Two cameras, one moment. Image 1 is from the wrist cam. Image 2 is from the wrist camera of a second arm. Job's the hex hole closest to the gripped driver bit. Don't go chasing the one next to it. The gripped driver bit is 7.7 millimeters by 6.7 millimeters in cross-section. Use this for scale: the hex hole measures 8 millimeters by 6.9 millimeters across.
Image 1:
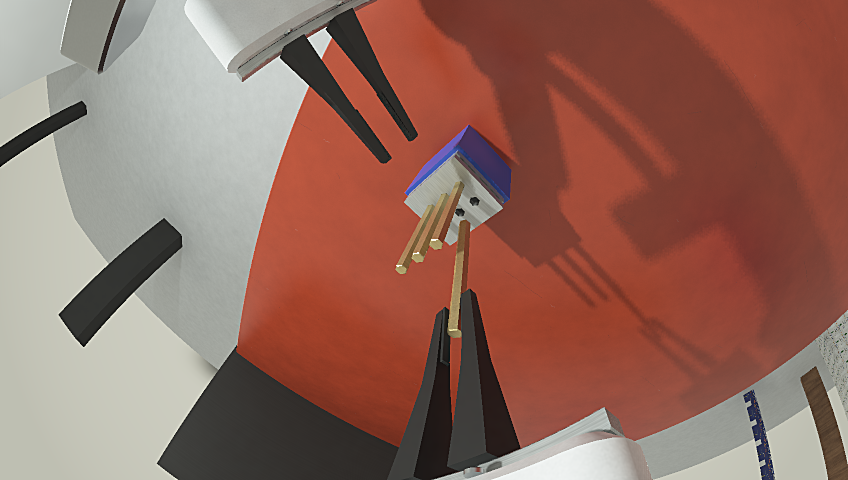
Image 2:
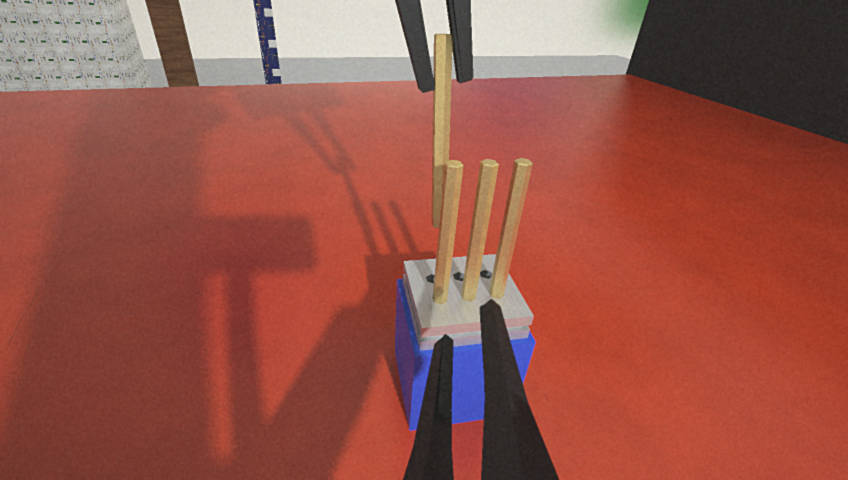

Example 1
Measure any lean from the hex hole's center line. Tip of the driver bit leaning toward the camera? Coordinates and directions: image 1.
Yes

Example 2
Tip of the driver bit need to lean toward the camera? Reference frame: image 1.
No

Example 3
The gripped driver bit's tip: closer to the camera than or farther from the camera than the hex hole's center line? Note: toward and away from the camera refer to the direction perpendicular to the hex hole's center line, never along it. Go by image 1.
closer

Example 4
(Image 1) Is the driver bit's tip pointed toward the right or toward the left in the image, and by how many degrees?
Toward the left, 7.2°

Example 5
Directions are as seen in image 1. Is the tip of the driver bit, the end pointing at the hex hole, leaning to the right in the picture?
No
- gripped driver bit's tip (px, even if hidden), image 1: [464, 223]
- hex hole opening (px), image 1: [474, 201]
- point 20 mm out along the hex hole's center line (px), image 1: [470, 215]
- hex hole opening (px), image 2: [432, 278]
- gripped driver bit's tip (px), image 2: [439, 225]
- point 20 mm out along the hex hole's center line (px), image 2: [435, 248]
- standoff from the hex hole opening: 35.3 mm
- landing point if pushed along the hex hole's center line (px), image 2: [433, 282]
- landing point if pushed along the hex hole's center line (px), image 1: [472, 198]
